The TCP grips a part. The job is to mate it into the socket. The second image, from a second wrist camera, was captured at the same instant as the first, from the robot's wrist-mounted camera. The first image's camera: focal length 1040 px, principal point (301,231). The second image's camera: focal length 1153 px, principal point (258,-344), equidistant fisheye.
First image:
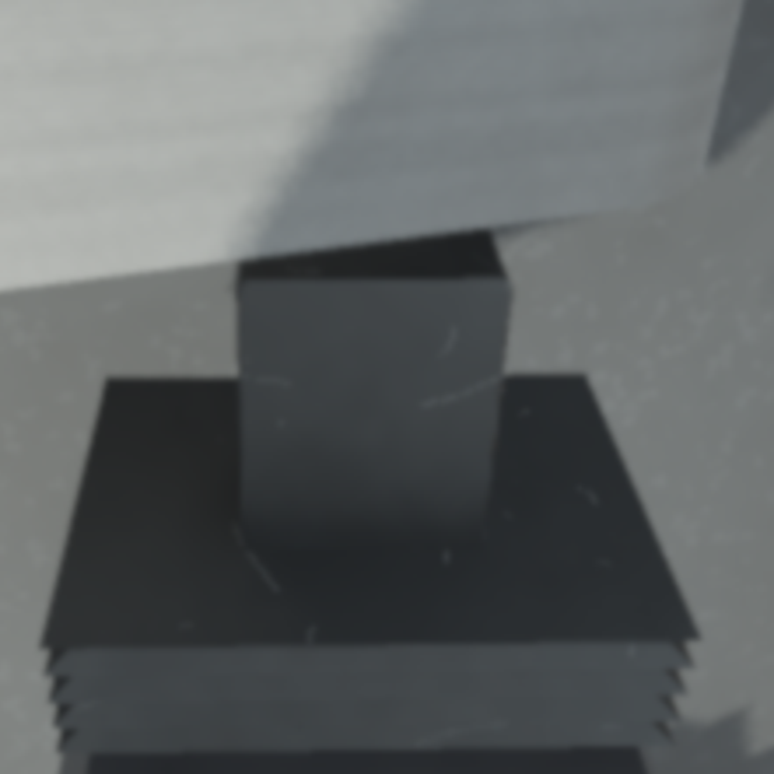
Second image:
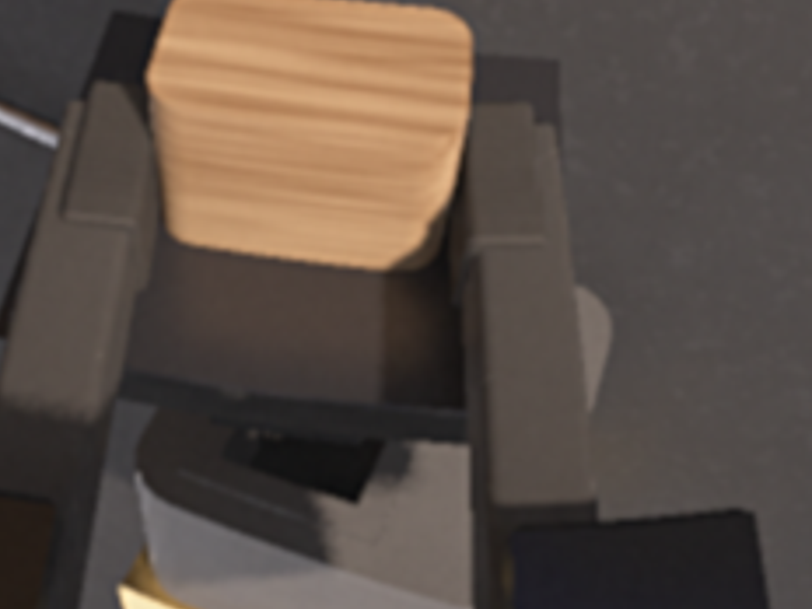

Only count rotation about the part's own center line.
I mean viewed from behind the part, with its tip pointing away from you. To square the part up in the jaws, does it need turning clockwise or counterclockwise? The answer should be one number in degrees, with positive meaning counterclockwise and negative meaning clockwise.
5
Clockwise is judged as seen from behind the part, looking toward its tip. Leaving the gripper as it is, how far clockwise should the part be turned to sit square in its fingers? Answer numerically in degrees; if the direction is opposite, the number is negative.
-5
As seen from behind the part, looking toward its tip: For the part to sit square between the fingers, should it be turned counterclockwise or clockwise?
counterclockwise
